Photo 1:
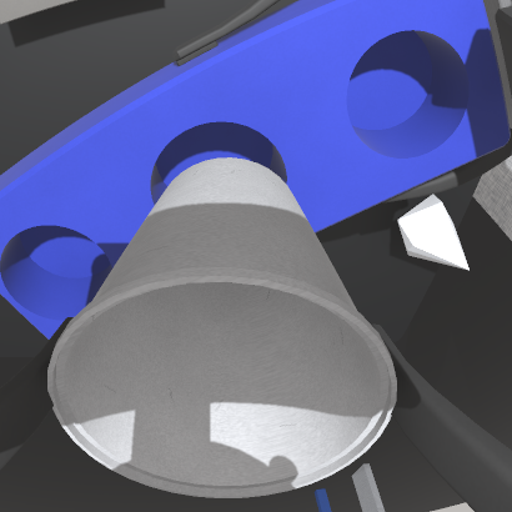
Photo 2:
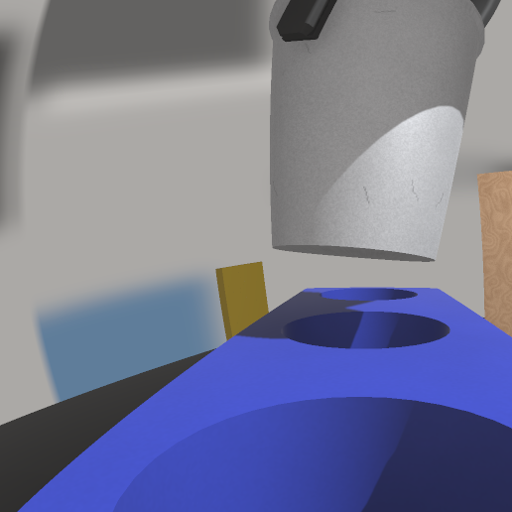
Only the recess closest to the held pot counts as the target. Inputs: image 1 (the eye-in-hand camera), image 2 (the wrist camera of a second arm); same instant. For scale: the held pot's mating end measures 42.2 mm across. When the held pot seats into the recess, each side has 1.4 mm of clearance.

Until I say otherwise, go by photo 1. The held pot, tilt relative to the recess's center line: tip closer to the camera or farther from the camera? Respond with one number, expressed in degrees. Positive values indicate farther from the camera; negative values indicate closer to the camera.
3
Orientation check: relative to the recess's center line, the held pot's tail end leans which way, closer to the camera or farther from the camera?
Closer
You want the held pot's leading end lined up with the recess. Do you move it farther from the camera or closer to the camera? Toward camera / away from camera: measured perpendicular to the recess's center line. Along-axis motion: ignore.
Closer
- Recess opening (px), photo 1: x=219, y=186
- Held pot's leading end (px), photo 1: x=228, y=224
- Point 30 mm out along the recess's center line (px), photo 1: x=227, y=236
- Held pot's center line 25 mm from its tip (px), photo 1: x=226, y=273
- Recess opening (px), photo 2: x=365, y=325
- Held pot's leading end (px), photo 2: x=353, y=253
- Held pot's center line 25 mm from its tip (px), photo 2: x=362, y=162
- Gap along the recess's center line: 19 mm
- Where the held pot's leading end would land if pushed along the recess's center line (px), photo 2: x=354, y=325
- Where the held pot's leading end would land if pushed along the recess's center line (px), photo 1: x=222, y=194
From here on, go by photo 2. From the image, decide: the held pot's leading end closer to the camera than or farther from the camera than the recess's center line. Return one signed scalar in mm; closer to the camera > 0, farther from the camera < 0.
0
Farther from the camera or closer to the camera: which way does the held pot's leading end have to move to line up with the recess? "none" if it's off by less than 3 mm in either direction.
none
